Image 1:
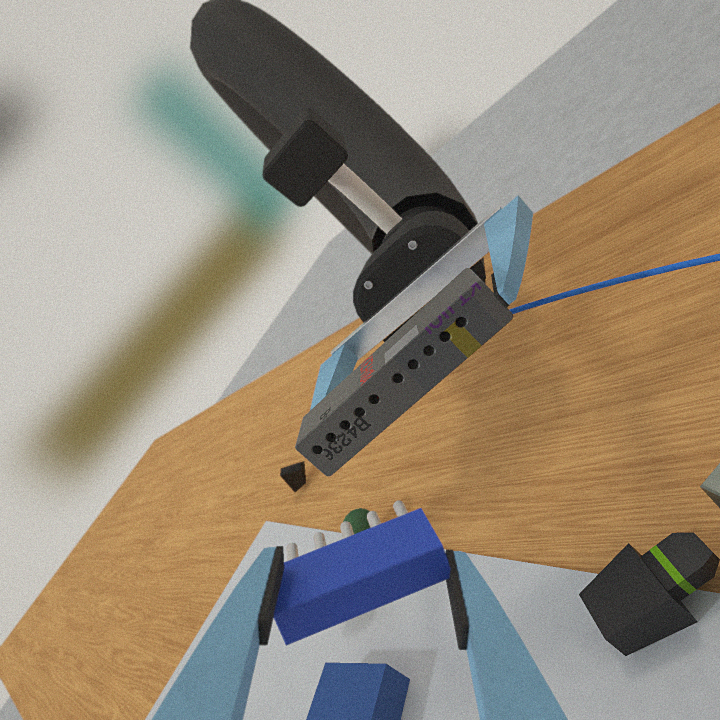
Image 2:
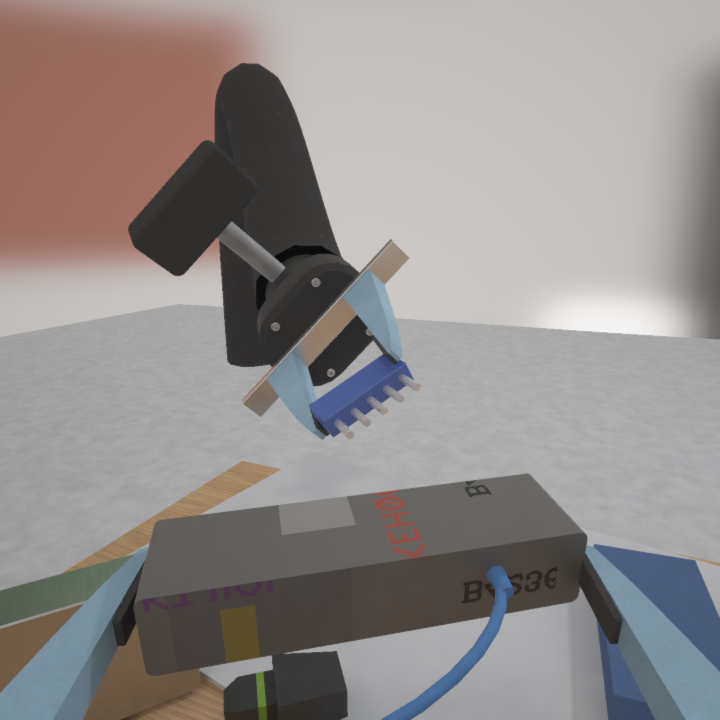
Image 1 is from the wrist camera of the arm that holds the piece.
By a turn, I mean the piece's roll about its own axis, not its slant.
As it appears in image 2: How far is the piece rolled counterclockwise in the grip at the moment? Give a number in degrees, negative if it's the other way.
-19

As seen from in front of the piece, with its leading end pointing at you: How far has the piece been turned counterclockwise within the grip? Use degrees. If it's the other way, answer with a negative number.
-19

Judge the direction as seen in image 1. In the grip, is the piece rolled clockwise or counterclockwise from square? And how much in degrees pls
19° counterclockwise
